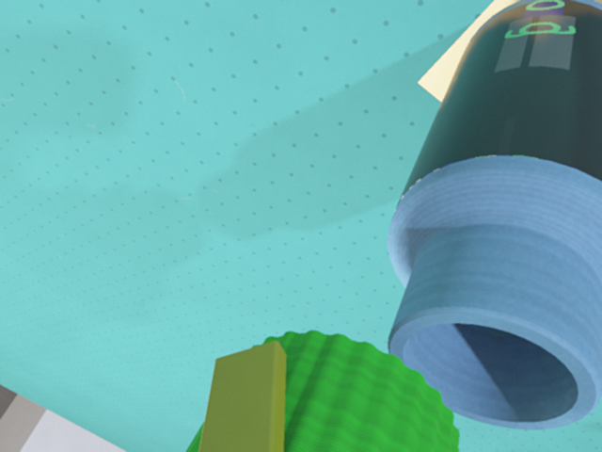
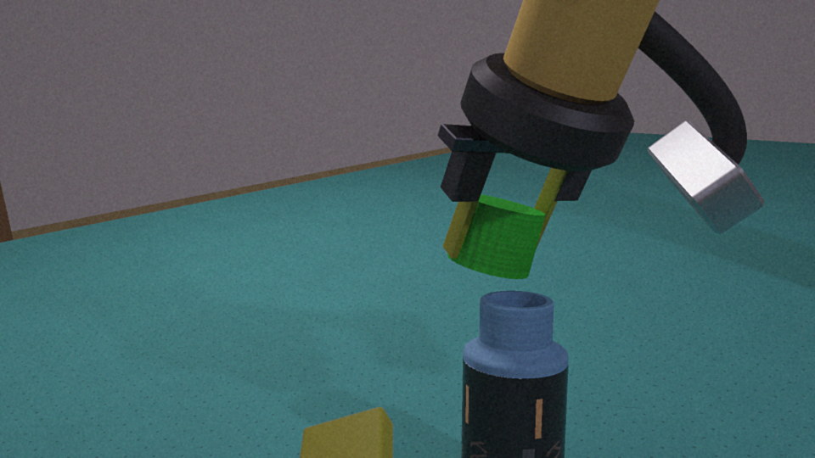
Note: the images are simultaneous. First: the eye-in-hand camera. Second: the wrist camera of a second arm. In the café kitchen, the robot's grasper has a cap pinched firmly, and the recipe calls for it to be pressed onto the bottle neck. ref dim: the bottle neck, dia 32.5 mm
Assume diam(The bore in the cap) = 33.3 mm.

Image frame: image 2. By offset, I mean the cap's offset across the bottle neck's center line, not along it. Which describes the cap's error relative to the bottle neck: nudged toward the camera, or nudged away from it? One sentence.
It's nudged away from the camera.
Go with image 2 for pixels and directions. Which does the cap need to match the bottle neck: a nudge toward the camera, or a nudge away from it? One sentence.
It needs a nudge toward the camera.
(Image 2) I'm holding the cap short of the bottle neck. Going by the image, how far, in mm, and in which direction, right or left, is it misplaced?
13.5 mm, left
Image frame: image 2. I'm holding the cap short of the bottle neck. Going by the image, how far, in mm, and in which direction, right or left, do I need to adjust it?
13.5 mm, right
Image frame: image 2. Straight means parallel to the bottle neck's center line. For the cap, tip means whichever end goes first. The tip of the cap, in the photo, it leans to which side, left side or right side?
left
